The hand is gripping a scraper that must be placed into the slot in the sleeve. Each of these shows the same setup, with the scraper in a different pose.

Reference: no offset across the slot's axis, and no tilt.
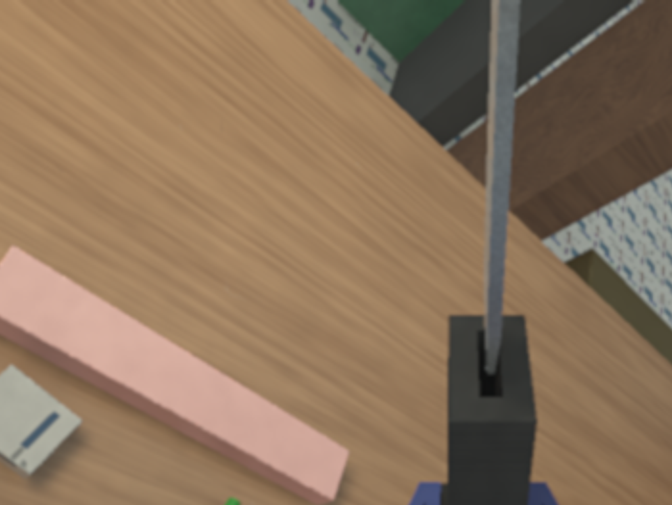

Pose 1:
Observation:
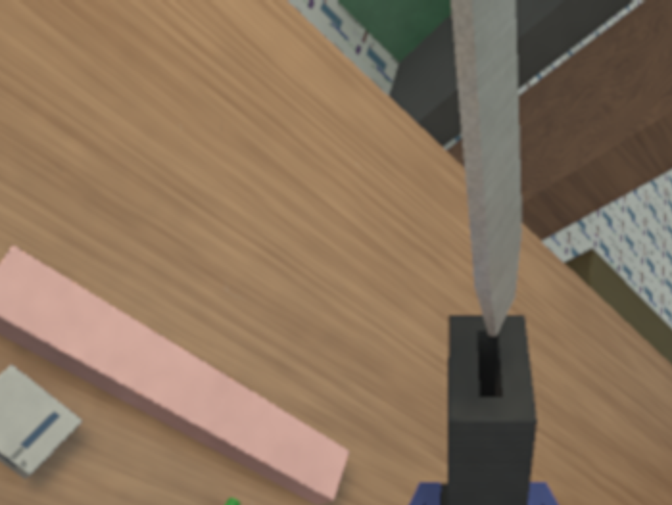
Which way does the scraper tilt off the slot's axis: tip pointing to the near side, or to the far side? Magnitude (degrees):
near side, 2°
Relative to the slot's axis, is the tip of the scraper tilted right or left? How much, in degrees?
right, 5°

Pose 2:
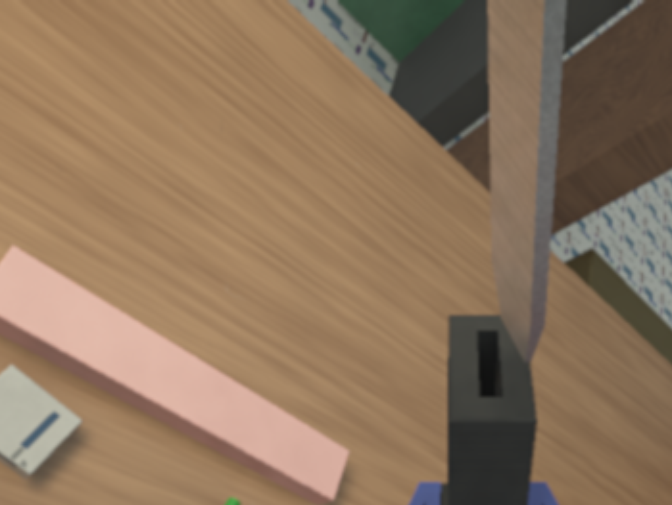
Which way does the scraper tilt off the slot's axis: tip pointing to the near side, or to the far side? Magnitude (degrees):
far side, 6°
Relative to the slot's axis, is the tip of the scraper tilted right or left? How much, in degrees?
right, 2°

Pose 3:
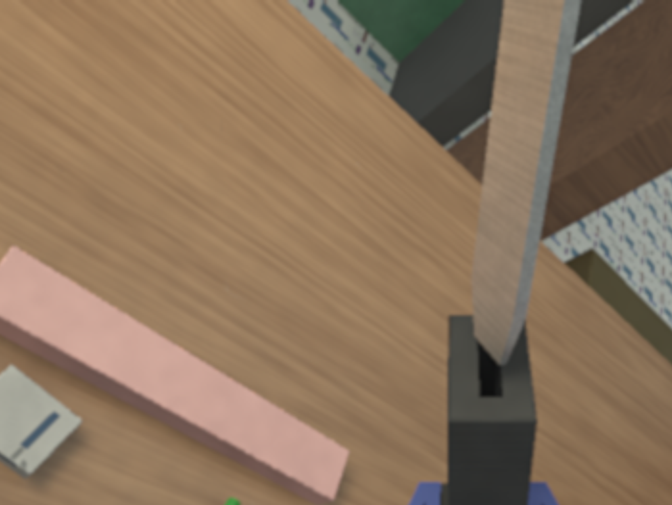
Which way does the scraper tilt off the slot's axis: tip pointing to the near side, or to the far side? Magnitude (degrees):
near side, 11°
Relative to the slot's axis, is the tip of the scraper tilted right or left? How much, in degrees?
left, 5°

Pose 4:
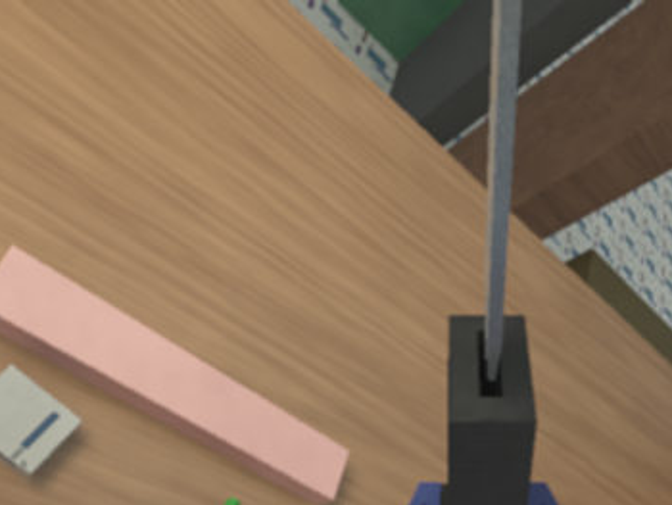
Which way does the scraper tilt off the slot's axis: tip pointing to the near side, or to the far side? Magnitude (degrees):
0°
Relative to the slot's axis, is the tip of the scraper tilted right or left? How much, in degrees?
0°

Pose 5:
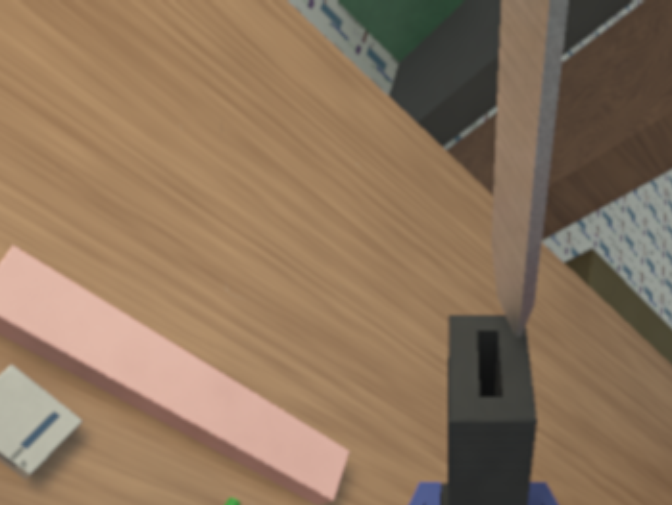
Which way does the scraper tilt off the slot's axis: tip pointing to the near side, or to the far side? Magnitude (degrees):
far side, 8°

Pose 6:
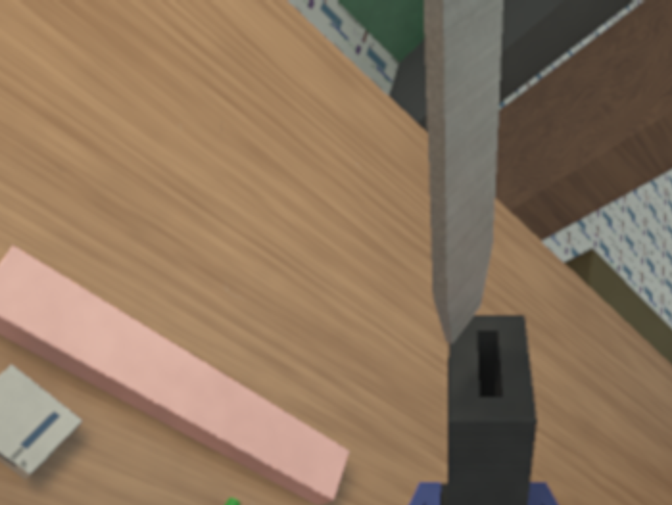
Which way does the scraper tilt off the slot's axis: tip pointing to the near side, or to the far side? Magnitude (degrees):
0°
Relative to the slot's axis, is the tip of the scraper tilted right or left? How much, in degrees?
0°

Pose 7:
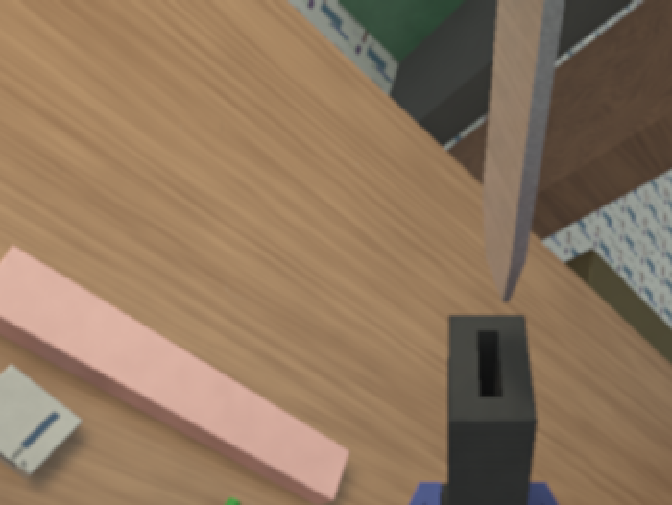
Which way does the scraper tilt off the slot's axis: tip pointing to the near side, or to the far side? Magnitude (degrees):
far side, 7°
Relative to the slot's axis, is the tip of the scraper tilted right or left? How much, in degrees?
left, 3°
